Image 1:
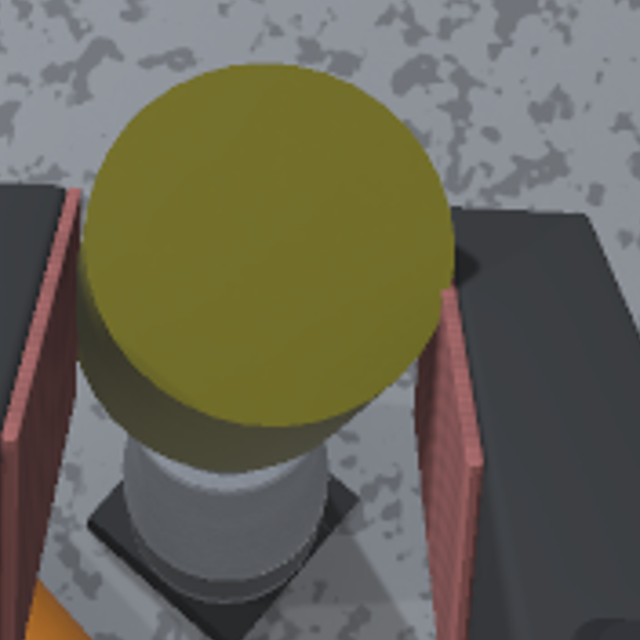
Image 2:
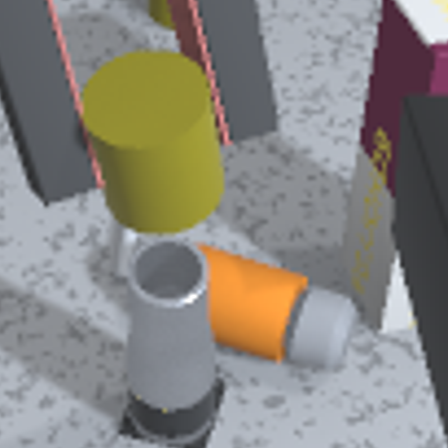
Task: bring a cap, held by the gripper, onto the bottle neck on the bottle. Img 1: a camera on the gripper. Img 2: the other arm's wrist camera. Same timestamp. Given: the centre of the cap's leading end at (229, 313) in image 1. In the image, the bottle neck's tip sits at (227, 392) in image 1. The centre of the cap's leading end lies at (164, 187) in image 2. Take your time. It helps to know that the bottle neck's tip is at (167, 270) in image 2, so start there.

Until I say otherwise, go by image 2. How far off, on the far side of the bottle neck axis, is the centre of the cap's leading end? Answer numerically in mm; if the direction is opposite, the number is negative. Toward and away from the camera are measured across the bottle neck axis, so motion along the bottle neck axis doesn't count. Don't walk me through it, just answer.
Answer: 0

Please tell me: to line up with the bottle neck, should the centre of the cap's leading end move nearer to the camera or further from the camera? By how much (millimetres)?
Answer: 0 mm

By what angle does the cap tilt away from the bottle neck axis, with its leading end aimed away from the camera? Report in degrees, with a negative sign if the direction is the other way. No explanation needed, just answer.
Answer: -2

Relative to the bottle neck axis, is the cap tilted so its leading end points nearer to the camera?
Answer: Yes

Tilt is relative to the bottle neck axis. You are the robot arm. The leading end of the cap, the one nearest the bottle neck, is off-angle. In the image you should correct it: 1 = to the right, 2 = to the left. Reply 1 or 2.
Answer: 2

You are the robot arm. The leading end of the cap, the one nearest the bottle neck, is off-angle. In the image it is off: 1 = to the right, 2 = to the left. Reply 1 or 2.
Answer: 1

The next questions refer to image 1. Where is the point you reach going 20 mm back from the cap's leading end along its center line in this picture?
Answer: (261, 256)

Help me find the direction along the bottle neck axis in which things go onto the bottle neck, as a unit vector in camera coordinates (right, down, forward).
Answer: [0.00, 0.35, 0.94]

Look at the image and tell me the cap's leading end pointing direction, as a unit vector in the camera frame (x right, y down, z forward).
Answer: [-0.10, 0.28, 0.96]

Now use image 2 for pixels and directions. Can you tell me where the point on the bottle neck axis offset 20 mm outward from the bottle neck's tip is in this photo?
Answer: (165, 210)

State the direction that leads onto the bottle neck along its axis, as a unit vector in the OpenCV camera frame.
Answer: [0.02, 0.61, 0.79]

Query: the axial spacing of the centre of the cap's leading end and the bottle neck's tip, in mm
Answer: 27 mm

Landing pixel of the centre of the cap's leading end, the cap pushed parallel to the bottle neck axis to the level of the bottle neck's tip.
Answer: (167, 269)

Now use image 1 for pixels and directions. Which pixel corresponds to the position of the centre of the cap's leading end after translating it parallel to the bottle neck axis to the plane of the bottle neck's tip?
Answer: (227, 394)

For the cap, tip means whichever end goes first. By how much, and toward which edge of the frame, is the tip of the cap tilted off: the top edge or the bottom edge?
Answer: 4° toward the top edge

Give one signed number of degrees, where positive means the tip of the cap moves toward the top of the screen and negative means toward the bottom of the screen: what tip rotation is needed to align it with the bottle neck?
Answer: -4
